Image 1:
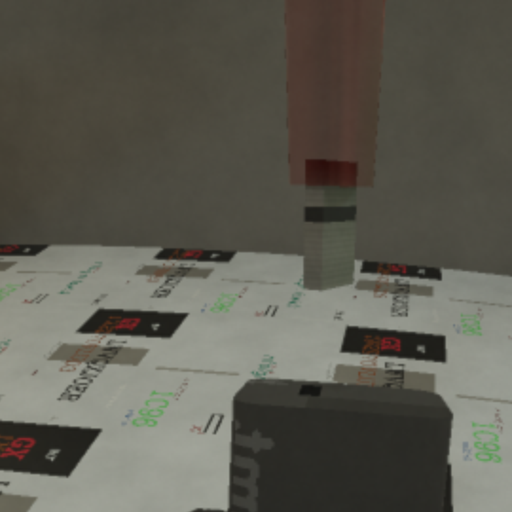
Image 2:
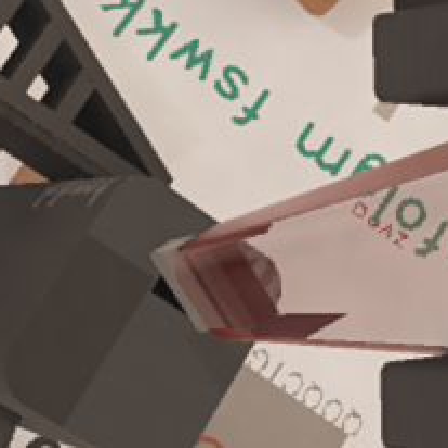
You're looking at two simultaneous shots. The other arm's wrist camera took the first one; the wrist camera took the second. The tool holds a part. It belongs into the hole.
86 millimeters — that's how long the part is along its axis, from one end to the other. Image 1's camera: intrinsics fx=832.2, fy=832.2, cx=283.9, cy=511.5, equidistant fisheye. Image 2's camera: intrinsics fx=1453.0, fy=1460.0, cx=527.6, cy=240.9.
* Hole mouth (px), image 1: [310, 390]
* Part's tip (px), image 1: [329, 286]
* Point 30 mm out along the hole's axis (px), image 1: [325, 160]
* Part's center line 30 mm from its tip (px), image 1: [334, 38]
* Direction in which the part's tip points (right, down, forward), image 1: [-0.01, 0.92, 0.39]
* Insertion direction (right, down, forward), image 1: [-0.06, 0.95, 0.30]
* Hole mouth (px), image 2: [191, 303]
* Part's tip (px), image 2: [183, 286]
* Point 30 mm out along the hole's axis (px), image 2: [328, 319]
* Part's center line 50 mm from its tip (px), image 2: [437, 250]
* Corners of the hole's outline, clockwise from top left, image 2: [164, 269], [231, 314], [218, 336], [150, 291]
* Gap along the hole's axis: 14 mm
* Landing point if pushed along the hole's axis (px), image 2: [129, 281]
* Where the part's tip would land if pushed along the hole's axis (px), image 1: [321, 399]
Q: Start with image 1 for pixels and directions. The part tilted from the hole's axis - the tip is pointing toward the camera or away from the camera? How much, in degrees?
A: Away, 6°
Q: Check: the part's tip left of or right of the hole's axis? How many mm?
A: Right, 1 mm
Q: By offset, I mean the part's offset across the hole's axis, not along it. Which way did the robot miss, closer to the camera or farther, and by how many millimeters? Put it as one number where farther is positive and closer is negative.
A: -7 mm
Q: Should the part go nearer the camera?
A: No
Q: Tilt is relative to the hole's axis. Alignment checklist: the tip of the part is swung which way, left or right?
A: right
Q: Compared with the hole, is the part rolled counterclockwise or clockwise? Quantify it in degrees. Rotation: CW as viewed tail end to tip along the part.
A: Clockwise, 25°
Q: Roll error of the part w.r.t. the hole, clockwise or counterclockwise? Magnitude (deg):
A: Clockwise, 25°
